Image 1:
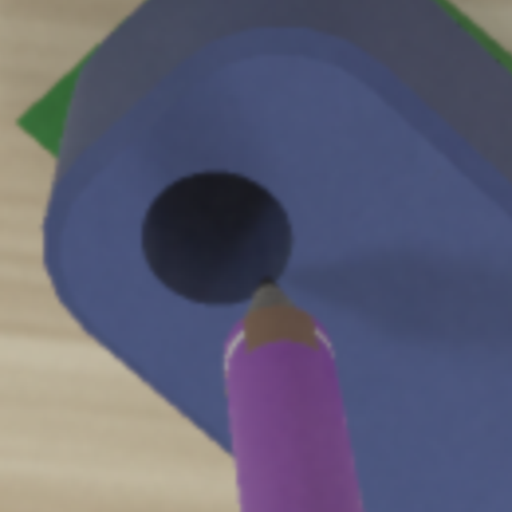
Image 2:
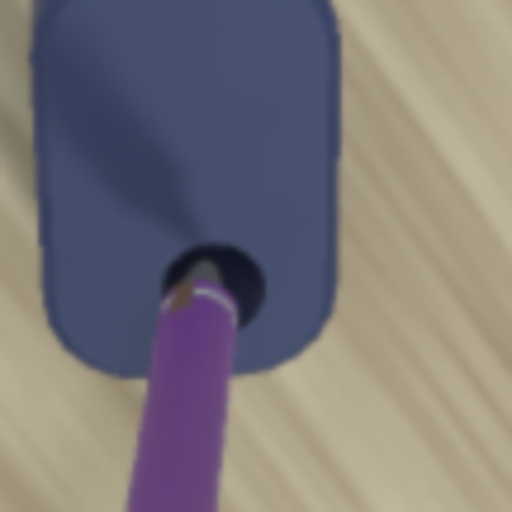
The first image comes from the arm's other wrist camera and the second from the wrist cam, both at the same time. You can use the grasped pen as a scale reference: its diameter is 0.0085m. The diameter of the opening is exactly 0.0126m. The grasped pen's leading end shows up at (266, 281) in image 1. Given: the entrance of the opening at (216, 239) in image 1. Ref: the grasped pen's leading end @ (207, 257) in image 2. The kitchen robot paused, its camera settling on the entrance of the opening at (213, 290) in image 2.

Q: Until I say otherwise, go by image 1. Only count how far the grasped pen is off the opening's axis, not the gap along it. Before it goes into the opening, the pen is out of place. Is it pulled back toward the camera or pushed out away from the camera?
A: Pushed out
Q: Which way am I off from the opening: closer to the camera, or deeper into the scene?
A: Deeper into the scene.
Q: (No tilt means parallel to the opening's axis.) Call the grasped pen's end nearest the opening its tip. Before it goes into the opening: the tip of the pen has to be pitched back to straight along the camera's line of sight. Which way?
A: Toward the lens
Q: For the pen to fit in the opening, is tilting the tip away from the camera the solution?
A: No
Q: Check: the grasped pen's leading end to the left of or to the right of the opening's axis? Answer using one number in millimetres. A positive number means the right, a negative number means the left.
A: 4.4
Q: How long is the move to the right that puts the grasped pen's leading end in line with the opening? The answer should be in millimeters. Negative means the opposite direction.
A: -4.4
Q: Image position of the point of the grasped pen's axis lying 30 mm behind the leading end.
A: (291, 443)
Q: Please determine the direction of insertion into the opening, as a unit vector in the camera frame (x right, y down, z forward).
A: [0.00, -0.43, 0.91]
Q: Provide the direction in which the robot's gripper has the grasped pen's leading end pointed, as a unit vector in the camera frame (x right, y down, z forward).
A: [-0.10, -0.34, 0.93]
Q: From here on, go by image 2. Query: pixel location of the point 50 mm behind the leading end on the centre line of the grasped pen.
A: (175, 482)
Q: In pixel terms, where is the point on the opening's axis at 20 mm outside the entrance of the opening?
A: (226, 371)
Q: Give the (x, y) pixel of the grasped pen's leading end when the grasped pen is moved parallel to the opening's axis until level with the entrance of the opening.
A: (206, 251)
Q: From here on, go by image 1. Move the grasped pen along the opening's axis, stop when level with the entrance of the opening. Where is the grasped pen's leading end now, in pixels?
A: (267, 272)
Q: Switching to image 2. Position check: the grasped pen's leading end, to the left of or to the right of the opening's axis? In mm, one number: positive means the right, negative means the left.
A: -0.1
